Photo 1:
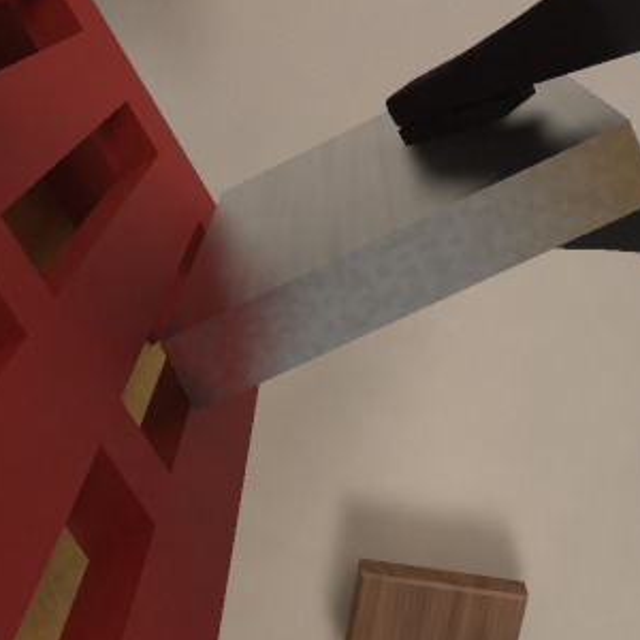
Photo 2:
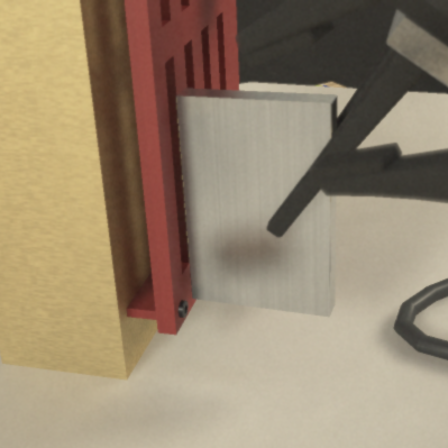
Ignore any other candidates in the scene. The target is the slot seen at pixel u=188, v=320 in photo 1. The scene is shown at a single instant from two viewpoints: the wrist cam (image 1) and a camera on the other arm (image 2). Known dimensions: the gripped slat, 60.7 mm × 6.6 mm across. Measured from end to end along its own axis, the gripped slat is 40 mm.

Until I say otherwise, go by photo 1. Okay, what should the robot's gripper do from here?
Swing the gripped slat's tail end 4° up in the image, pivoting on its leading end. Move the gripped slat 2 mm down in the image and 8 mm towards the camera. Then guide it straight in.
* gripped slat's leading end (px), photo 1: (211,280)
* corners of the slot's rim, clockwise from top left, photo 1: (199,220), (230,271), (170,474), (120,398)
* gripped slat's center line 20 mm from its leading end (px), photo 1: (387,195)
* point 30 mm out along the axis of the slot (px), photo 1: (462,166)
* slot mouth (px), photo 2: (178,170)
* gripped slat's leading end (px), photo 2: (188,198)
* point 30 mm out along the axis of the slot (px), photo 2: (286,176)
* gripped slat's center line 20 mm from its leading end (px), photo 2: (258,204)
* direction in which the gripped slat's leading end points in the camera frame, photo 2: [-0.93, -0.11, 0.35]
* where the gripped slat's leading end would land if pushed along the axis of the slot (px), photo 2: (181,198)
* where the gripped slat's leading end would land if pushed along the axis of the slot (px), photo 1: (193,290)

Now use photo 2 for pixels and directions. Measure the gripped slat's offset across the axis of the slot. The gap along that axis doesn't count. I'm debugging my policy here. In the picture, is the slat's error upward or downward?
Downward
